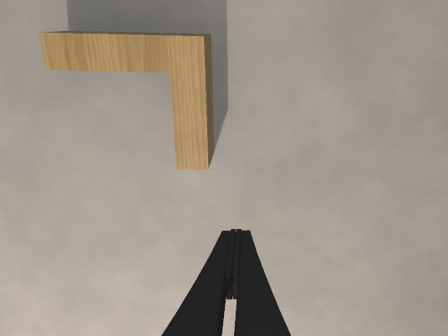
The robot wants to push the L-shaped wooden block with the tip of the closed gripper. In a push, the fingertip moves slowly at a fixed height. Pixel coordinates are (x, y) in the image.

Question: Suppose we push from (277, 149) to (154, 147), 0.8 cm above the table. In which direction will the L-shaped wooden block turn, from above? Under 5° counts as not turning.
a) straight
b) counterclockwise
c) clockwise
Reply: c
